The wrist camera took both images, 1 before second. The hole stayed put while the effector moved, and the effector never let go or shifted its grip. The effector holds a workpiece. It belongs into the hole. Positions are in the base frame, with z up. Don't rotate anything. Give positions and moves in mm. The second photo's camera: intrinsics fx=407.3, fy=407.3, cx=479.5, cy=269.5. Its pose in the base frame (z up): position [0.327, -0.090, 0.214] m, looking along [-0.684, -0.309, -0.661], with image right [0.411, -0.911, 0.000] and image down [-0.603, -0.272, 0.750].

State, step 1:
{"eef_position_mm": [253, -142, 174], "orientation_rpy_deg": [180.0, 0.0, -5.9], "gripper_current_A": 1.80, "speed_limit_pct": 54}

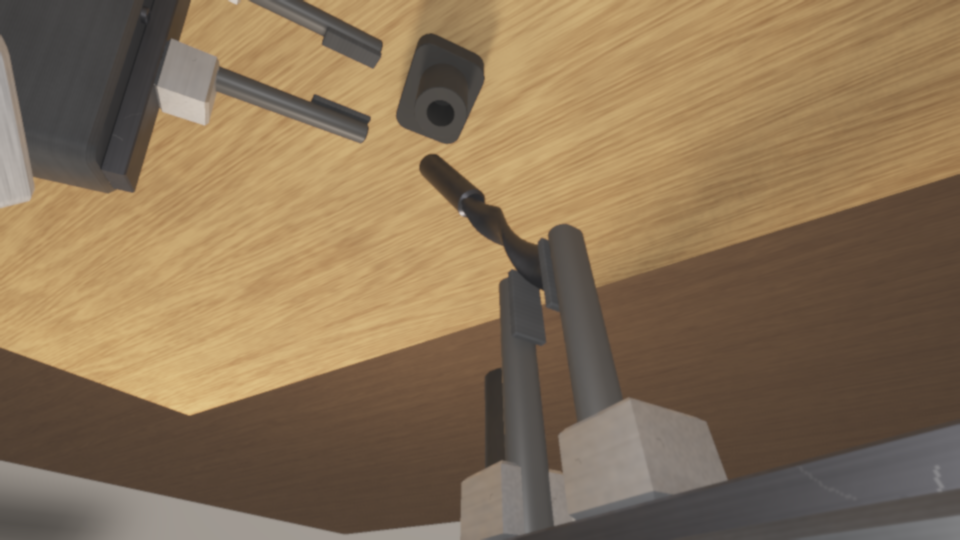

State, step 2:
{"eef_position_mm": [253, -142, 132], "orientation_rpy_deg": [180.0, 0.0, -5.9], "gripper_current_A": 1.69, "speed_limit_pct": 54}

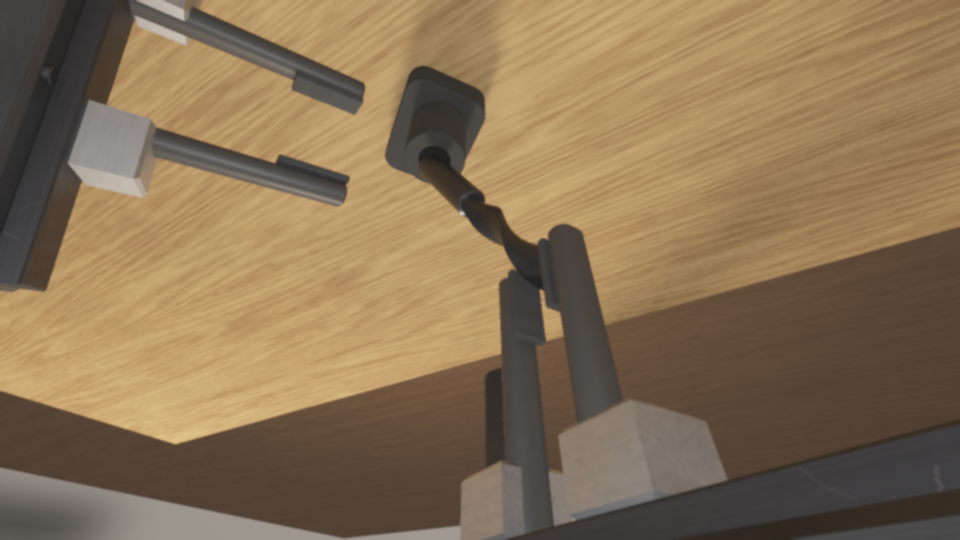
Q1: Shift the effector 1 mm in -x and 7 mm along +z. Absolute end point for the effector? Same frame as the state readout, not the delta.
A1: [252, -142, 139]

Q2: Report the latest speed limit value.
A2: 54%

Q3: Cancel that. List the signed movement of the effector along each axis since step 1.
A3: [0, 0, -42]

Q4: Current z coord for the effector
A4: 132
